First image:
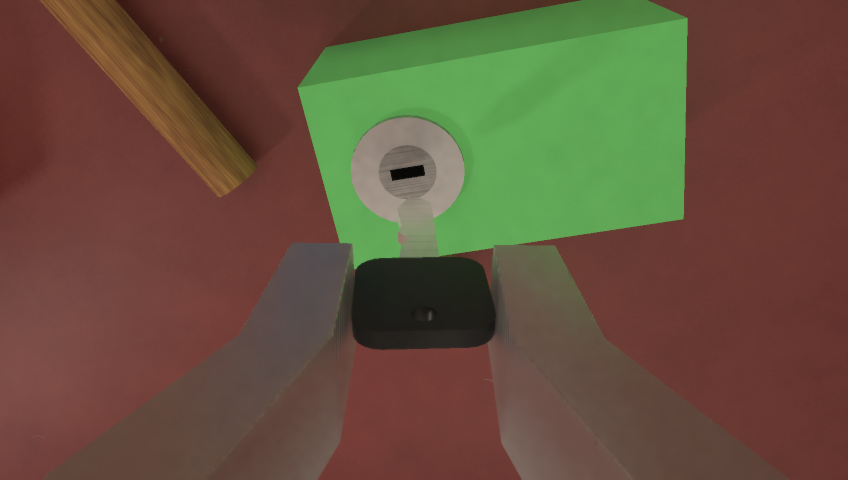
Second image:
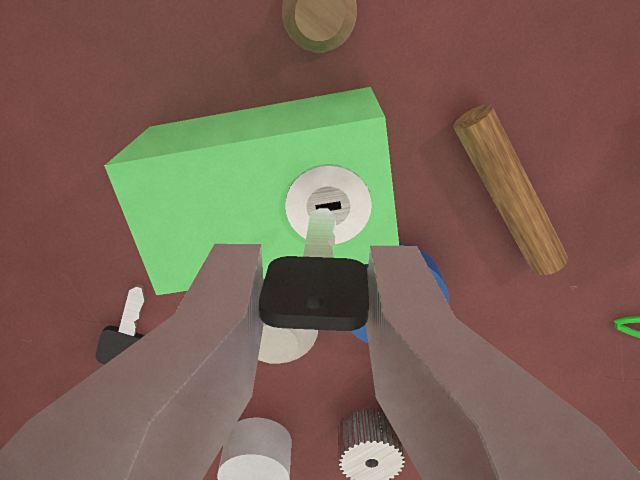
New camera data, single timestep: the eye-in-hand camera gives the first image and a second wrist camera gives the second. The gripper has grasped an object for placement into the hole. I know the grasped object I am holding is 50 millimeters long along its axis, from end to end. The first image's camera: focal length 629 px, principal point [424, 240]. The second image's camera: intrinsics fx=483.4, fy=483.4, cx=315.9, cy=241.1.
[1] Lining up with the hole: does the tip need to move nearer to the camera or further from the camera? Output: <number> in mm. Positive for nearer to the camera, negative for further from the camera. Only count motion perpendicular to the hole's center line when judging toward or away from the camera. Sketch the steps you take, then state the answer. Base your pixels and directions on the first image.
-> The first image: tip at [413, 202], hole at [407, 172]
The second image: tip at [324, 212], hole at [328, 207]
Let g be the gap along the axis, d the offset away from the first image's camera, and s the offset to the right in the first image
s ≈ 1.6 mm
In the first image it looks 6.3 mm out along the axis: 0.38 g + 0.93 d - 0.01 s = 6.3
In the second image it looks 1.4 mm out along the axis: 0.41 g - 0.91 d - 0.11 s = 1.4
Solving: g = 9.9 mm, d = 2.7 mm
Final answer: 2.7
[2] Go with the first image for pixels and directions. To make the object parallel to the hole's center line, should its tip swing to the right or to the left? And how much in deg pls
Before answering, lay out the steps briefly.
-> Tip at [413, 202]
50 mm back along its center line: [425, 339]
If it were straight, that would be at [406, 343]
The difference has a component of 18.4 px to the right
At about 6.73 px/mm, that's 18.4 / 6.73 = 2.7 mm
Its back end leans asin(2.7 / 50) = 3° that way, so its tip points to the left
Final answer: Right, 3 deg
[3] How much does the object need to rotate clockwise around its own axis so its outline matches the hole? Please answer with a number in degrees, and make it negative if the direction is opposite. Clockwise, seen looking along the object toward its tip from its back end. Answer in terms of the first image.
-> -11
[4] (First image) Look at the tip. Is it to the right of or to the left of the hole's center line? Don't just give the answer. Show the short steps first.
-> Tip at [413, 202], hole at [407, 172]
Gap along the axis ≈ 9.9 mm
Pushed straight in, it lands at [414, 184]
Its miss has a component of 7.1 px to the right
Scale that way ≈ 4.32 px/mm
Offset = 7.1 / 4.32 = 1.6 mm
Final answer: Right
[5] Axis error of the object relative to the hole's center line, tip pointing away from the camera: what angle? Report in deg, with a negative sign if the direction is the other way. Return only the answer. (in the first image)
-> 1
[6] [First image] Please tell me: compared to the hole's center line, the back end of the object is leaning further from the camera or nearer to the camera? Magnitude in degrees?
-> Nearer, 1 deg
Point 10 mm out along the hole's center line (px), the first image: [406, 190]
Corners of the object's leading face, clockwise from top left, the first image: [408, 197], [418, 197], [418, 206], [408, 206]
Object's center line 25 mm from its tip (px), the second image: [319, 256]
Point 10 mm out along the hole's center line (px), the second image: [329, 221]
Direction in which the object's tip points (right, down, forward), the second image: [0.06, -0.48, 0.87]
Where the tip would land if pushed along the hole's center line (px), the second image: [323, 198]
